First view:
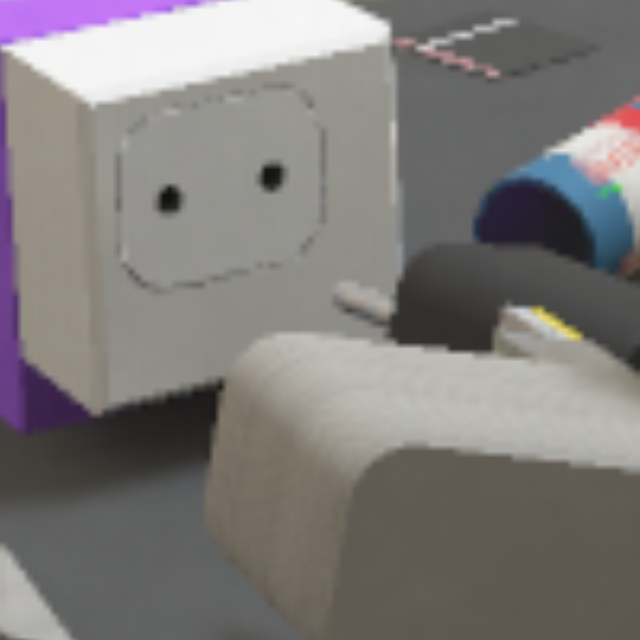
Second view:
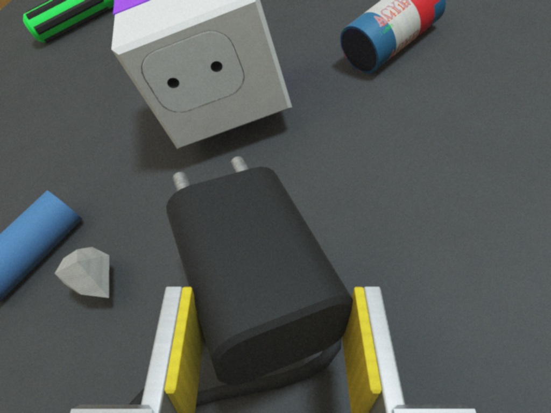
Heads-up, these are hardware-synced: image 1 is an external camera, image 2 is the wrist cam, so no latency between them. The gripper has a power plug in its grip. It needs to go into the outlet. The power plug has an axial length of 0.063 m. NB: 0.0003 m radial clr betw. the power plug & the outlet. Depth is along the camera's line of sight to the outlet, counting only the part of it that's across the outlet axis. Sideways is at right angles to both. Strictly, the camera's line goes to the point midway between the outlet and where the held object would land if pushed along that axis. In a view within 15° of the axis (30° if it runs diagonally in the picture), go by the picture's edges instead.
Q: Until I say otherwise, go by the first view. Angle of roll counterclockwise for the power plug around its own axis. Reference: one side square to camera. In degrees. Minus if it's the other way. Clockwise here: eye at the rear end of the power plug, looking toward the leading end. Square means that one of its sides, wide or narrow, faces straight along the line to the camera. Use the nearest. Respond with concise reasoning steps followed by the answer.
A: Across its leading end, its midline runs from (386, 308) to (391, 280)
Square to the camera, that would run from (384, 307) to (394, 281)
So it's rolled about 16° counterclockwise
=> 16
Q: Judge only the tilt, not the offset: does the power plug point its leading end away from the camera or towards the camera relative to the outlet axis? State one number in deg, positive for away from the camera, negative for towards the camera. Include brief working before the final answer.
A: If it were straight, the power plug would be seen about 35° from end-on
It's seen about 44° from end-on
Its rear end leans 44 - 35 = 9° away from the camera, so its leading end points towards the camera
=> -9
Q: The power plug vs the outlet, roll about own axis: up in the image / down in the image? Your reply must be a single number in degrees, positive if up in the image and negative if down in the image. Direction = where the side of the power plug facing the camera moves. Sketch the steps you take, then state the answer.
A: Across its leading end, its midline runs from (386, 308) to (391, 280)
Matched to the outlet, that would run from (389, 307) to (388, 281)
So it's rolled about 16° up in the image
=> 16
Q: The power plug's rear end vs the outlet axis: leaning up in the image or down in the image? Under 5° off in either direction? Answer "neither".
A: up
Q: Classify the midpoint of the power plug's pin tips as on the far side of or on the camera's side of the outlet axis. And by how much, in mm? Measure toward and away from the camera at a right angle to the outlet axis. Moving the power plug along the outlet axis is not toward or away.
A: 0.0 mm
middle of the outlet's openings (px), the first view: (221, 188)
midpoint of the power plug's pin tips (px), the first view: (389, 294)
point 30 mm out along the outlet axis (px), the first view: (309, 244)
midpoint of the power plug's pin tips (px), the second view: (208, 168)
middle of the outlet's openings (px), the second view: (194, 74)
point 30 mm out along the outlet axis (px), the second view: (201, 120)
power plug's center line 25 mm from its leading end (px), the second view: (233, 223)
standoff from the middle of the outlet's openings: 54.9 mm
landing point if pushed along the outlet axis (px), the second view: (194, 74)
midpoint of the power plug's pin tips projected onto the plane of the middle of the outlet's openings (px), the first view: (221, 188)
